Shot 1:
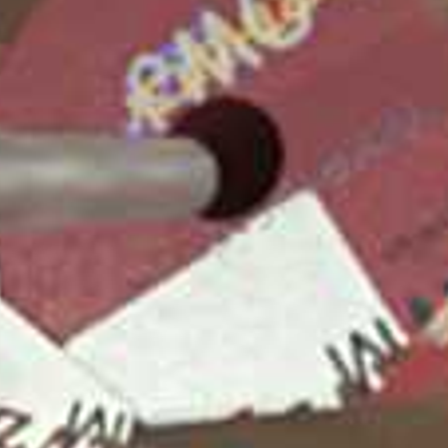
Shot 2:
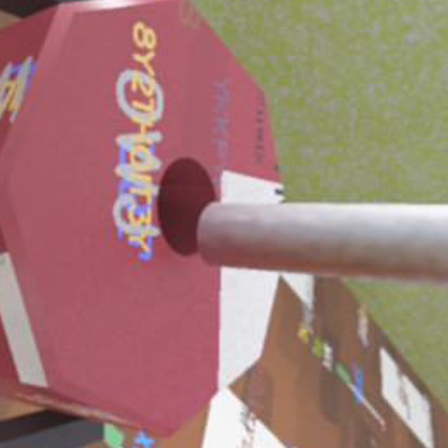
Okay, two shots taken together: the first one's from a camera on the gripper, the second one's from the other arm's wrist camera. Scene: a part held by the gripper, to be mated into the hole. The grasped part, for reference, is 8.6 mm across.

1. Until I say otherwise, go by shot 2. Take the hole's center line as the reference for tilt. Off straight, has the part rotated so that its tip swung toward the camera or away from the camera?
Toward the camera
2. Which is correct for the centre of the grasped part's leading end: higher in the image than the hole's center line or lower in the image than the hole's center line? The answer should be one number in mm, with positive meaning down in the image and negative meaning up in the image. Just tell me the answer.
4
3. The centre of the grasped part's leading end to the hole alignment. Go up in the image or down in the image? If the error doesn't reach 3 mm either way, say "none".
Up
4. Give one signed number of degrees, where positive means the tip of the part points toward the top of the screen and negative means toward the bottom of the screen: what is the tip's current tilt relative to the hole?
4
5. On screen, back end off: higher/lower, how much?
Lower, 4°
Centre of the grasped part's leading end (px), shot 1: [177, 178]
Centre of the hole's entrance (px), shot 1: [220, 158]
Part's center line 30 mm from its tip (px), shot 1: [40, 181]
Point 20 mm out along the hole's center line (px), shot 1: [144, 141]
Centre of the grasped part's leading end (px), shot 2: [214, 234]
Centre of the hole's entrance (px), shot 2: [188, 207]
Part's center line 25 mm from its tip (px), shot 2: [415, 244]
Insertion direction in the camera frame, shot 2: [-0.71, 0.00, 0.70]
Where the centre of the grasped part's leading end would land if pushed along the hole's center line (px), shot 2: [189, 235]
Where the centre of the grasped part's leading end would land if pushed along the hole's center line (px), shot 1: [192, 181]
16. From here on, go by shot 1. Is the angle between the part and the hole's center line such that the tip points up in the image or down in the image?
Up
